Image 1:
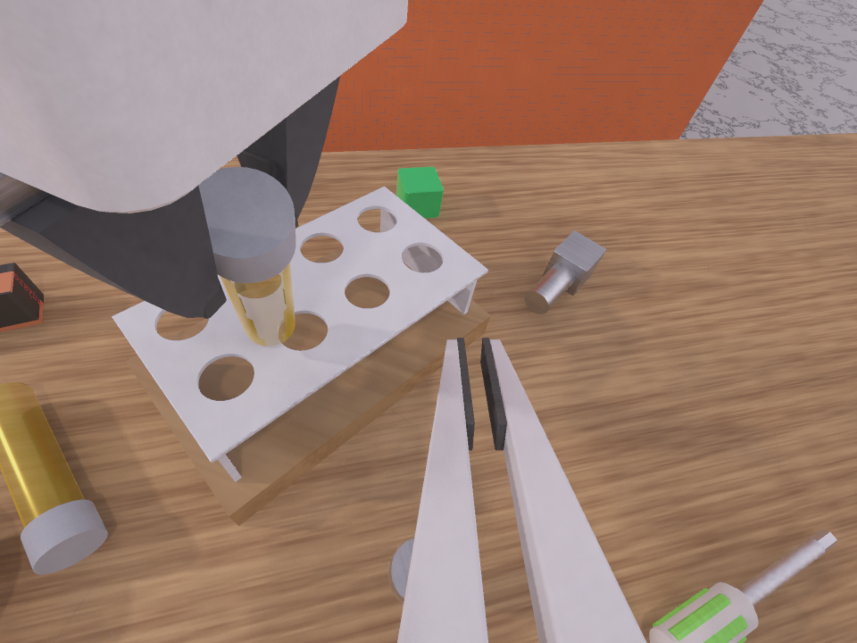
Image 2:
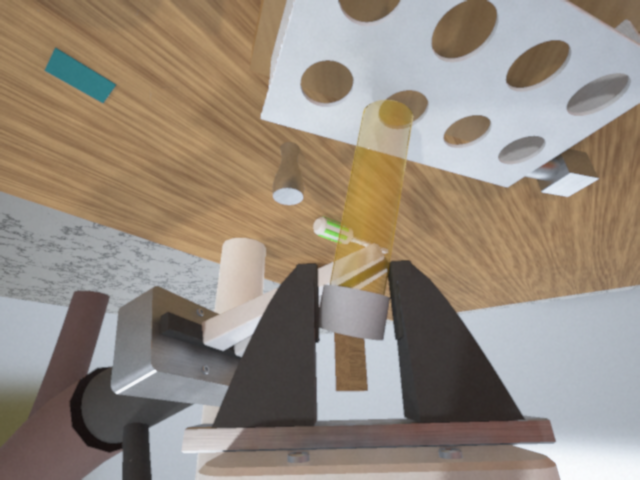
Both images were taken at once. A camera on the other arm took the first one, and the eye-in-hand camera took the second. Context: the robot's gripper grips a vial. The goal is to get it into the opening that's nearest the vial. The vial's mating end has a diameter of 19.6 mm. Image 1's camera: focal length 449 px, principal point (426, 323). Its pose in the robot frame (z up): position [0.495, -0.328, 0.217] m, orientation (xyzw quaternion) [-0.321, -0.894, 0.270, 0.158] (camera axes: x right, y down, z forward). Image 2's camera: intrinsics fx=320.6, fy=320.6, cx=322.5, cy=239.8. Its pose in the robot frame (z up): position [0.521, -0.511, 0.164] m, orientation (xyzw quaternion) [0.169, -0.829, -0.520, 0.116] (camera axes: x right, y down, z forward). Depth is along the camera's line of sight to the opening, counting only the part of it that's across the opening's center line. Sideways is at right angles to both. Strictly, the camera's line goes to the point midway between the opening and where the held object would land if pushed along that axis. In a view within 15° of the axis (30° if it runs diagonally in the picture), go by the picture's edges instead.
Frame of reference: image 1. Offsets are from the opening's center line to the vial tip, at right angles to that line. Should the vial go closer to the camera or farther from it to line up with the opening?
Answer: Farther

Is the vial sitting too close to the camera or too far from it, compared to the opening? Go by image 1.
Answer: Too close

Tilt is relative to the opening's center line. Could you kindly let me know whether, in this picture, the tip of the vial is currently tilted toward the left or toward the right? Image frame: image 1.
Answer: The tip is tilted toward the left.

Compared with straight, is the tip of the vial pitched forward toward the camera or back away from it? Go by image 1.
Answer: The tip is pitched back away from the camera.

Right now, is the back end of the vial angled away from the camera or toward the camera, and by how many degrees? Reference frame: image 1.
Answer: Toward the camera, 19 degrees

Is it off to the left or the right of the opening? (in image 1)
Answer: left

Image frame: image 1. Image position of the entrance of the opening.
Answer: (302, 329)

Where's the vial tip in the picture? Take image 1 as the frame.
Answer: (269, 323)

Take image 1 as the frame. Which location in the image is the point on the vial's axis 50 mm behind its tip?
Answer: (256, 272)

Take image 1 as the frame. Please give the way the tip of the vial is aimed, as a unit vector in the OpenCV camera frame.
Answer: [-0.24, 0.30, 0.92]

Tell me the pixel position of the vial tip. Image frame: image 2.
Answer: (387, 114)

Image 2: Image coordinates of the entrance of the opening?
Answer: (403, 111)

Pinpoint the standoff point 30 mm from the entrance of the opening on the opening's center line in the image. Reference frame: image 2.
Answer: (412, 167)

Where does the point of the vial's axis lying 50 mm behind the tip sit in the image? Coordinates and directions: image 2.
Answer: (366, 236)

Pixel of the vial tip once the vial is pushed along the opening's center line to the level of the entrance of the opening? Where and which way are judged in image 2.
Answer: (385, 95)

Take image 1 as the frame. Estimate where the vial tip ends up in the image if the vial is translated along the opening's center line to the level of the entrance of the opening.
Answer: (274, 337)

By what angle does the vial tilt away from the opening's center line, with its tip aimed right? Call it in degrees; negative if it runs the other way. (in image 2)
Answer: +16

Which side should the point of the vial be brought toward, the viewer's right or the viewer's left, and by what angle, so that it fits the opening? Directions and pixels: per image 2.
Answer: The viewer's left, 16°
